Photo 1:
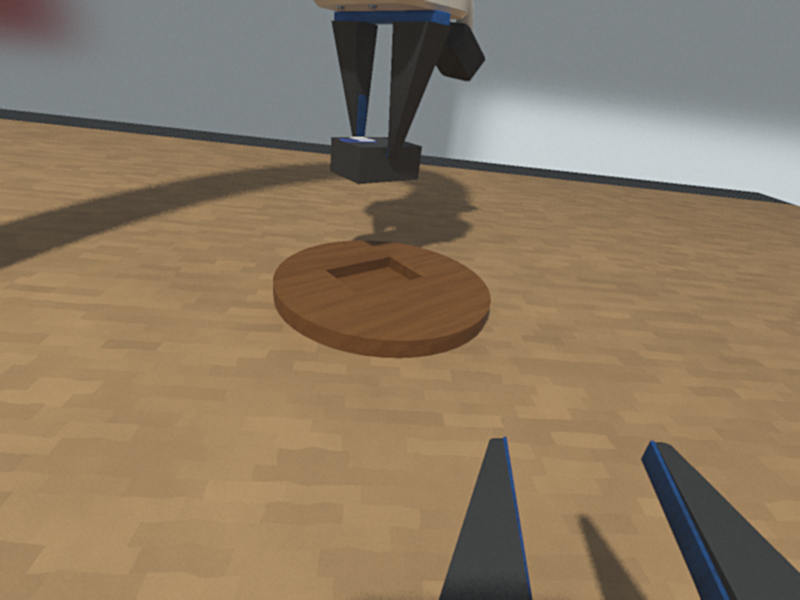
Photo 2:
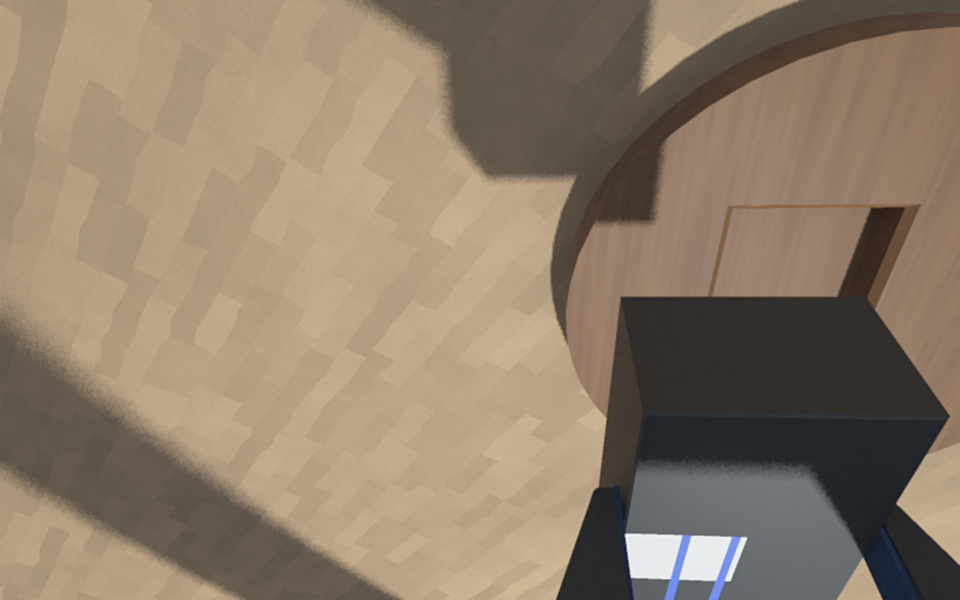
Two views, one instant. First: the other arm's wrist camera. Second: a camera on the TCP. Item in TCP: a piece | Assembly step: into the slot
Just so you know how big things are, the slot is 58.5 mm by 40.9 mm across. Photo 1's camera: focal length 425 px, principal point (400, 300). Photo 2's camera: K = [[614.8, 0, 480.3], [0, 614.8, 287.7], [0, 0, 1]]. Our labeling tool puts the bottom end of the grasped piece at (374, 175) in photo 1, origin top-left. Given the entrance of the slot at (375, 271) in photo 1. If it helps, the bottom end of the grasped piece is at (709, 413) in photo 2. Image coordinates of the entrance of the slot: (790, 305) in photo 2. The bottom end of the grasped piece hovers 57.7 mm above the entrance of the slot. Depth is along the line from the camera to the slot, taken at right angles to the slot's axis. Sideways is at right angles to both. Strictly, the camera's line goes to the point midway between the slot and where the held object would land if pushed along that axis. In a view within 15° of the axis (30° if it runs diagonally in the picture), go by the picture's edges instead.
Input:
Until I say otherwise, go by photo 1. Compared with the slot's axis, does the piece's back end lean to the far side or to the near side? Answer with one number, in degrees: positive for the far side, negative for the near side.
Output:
0
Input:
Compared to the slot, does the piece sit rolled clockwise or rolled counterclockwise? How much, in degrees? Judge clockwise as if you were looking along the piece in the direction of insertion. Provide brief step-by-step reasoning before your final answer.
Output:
Across its leading end, its midline runs from (343, 177) to (402, 173)
Matched to the slot, that would run from (343, 177) to (402, 173)
So it's rolled about 0°
So: 0°
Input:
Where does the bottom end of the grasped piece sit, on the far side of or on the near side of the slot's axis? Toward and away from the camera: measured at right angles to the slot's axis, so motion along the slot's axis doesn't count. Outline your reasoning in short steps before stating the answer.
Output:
Photo 1: leading end at (374, 175), slot at (375, 271)
Photo 2: leading end at (709, 413), slot at (790, 305)
Let g be the gap along the axis, d the offset away from photo 1's camera, and s the offset to the right in photo 1
s ≈ -6.8 mm
In photo 1 it looks 70.5 mm out along the axis: 0.91 g + 0.42 d + 0.01 s = 70.5
In photo 2 it looks 11.9 mm out along the axis: 0.69 g - 0.68 d - 0.23 s = 11.9
Solving: g = 57.6 mm, d = 43.2 mm
So: Far side
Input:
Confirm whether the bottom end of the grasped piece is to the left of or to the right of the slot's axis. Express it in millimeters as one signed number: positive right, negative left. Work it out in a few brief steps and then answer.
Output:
Leading end at (374, 175), slot at (375, 271)
Gap along the axis ≈ 57.7 mm
Pushed straight in, it lands at (368, 248)
Its miss has a component of 8.9 px left
Scale that way ≈ 1.31 px/mm
Offset = 8.9 / 1.31 = 6.8 mm
So: -6.8
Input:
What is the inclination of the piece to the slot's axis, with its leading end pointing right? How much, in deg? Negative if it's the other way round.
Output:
0
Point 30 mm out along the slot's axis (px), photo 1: (379, 231)
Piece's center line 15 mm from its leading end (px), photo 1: (376, 154)
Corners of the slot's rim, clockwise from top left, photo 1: (325, 267), (390, 254), (424, 274), (357, 292)
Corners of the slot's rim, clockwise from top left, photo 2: (734, 212), (909, 211), (836, 382), (695, 380)
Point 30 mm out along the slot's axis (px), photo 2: (833, 386)
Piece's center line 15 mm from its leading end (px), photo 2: (731, 484)
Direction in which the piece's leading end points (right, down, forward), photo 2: [0.06, -0.60, 0.79]
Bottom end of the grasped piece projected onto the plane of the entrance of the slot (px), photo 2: (656, 240)
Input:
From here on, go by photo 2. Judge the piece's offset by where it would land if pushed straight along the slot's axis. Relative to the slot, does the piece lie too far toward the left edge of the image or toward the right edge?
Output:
It lies too far toward the left edge.
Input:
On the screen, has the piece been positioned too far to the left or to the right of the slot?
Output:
It has been positioned too far to the left.
